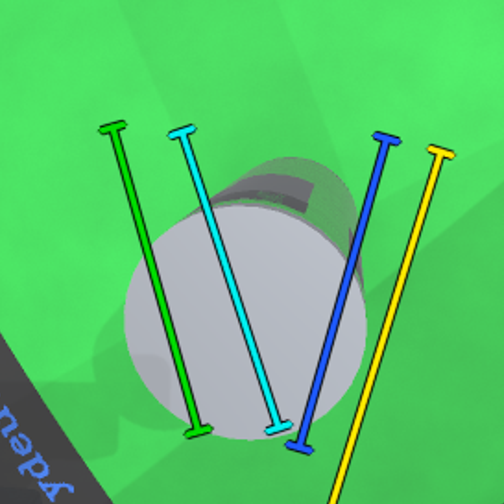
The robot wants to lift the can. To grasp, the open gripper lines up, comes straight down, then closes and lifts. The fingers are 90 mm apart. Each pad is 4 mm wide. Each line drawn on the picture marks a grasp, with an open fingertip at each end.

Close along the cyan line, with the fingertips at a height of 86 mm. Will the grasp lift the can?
Yes
